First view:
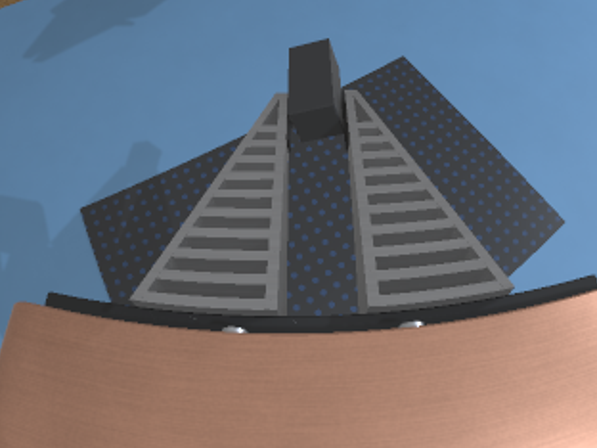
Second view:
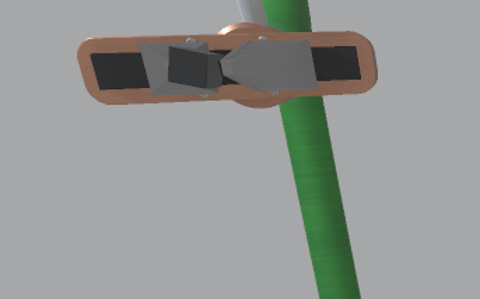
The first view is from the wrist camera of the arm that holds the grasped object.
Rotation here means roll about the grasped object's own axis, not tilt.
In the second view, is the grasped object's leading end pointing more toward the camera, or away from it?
Toward
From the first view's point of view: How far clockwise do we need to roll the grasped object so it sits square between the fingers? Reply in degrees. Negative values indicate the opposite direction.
15
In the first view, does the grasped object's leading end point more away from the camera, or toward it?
Away
